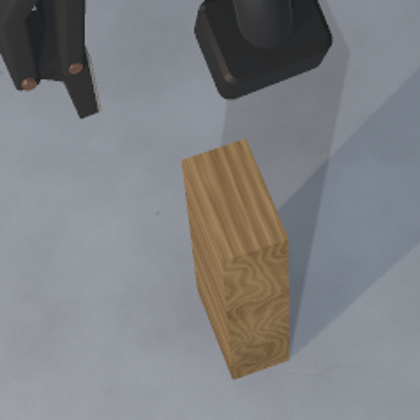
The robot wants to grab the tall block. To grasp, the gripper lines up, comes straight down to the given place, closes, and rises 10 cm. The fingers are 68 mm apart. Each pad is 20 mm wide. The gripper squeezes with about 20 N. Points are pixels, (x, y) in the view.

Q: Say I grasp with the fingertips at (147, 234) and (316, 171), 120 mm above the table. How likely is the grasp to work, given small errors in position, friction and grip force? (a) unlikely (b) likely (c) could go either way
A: c
